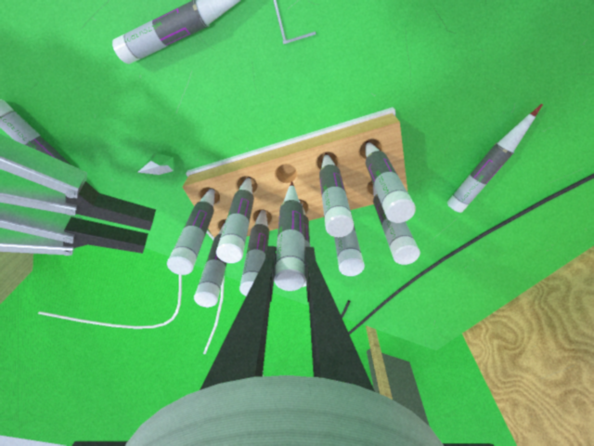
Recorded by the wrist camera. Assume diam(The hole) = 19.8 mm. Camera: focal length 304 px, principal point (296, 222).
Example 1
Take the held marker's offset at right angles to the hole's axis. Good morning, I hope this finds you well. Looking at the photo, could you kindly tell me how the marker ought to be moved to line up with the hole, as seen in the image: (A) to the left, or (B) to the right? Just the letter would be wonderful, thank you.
A

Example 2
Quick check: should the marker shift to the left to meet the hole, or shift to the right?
It should shift to the left.

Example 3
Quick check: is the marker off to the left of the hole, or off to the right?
It's off to the right.
